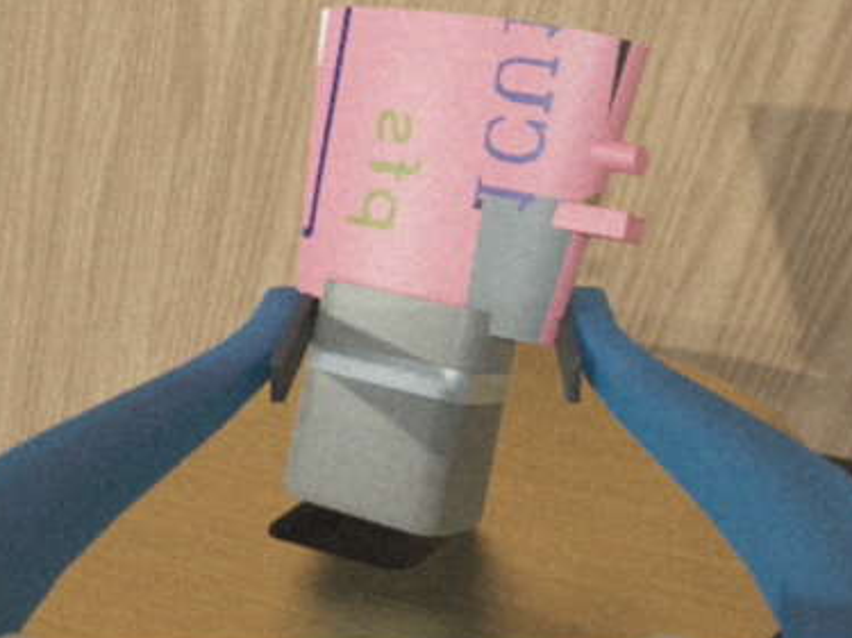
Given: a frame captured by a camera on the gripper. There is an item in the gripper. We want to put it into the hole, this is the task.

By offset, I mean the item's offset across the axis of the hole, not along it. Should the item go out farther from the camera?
Yes
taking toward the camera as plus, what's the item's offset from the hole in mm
+4.4 mm
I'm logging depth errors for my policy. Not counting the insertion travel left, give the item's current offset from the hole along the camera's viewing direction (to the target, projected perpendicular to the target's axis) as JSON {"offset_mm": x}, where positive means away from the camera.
{"offset_mm": -4.4}
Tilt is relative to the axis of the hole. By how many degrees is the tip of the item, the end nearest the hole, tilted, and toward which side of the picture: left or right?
17° to the left
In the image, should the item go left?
Yes
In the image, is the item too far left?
No
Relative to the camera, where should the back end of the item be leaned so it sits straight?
Toward the camera
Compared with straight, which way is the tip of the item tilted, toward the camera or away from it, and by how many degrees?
Toward the camera, 15°
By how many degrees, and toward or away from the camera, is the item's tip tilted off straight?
15 degrees, toward the camera.
